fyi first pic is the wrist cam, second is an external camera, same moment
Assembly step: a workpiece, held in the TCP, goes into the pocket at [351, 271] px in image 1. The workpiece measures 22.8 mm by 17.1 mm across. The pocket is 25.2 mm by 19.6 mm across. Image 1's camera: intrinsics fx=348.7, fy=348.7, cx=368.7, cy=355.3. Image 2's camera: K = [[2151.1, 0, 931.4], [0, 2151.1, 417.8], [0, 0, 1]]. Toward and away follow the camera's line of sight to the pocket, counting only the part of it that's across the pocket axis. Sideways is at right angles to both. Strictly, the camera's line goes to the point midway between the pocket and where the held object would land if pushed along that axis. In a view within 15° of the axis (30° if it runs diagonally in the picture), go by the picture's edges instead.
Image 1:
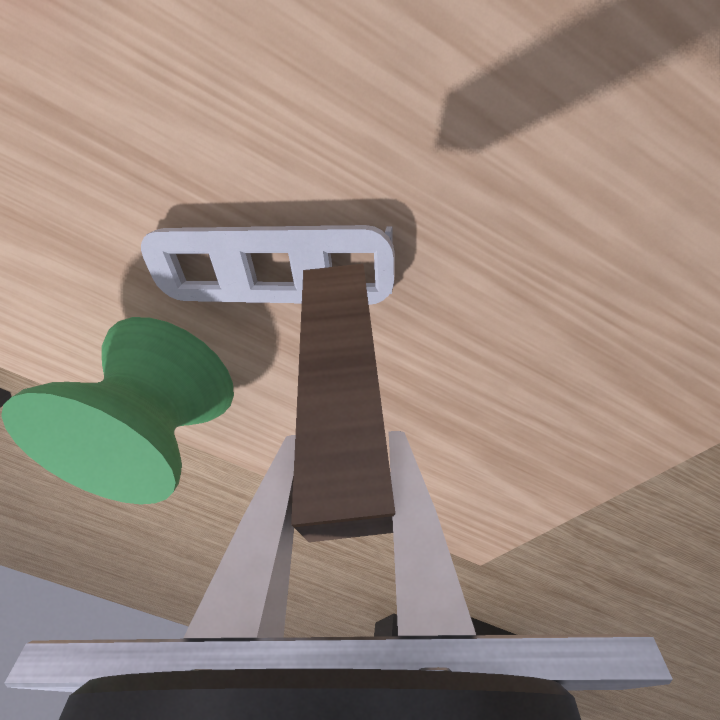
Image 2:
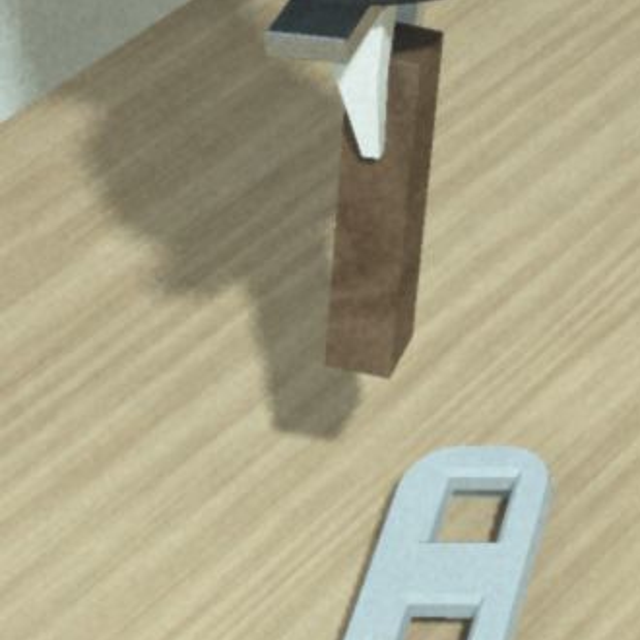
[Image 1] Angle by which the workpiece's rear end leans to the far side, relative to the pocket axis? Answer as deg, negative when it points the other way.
7
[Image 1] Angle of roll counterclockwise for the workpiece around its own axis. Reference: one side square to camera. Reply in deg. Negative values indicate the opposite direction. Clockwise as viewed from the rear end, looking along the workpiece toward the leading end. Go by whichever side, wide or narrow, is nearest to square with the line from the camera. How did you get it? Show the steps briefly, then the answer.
Across its leading end, its midline runs from [308, 286] to [363, 280]
Square to the camera, that would run from [308, 284] to [363, 282]
So it's rolled about 6° counterclockwise
Answer: 6
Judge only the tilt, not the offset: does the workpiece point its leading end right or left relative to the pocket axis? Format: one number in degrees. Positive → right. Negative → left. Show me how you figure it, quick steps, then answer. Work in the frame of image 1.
Leading end at [336, 283]
50 mm back along its center line: [341, 389]
If it were straight, that would be at [296, 359]
The difference has a component of 54.4 px right
At about 3.41 px/mm, that's 54.4 / 3.41 = 16.0 mm
Its rear end leans asin(16.0 / 50) = 19° that way, so its leading end points left
Answer: -19
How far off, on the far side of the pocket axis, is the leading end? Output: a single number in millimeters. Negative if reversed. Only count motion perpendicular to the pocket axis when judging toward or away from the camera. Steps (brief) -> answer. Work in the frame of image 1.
Image 1: leading end at [336, 283], pocket at [351, 271]
Image 2: leading end at [369, 351], pocket at [470, 504]
Let g be the gap along the axis, d the offset away from image 1's camera, and s the offset to the right in image 1
s ≈ -3.7 mm
In image 1 it looks 6.8 mm out along the axis: 0.43 g + 0.9 d + 0.02 s = 6.8
In image 2 it looks 46.6 mm out along the axis: 0.73 g - 0.56 d + 0.39 s = 46.6
Solving: g = 52.4 mm, d = -17.4 mm
Answer: -17.4
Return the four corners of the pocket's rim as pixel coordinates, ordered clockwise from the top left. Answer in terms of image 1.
[326, 254], [373, 254], [375, 288], [331, 287]
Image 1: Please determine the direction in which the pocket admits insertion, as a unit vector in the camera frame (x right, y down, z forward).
[0.15, -0.59, 0.79]
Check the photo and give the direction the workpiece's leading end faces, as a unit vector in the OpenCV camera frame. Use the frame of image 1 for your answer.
[-0.09, -0.78, 0.62]
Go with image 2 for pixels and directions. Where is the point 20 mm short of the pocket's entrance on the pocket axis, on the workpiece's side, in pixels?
[454, 453]
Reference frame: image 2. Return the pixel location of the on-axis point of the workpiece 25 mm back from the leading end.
[376, 270]
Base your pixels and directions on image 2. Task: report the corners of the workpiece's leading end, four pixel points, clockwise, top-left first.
[350, 325], [410, 337], [388, 378], [326, 365]
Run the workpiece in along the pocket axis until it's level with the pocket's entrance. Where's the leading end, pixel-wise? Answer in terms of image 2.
[416, 489]
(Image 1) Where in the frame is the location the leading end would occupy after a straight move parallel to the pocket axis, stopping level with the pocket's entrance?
[359, 240]
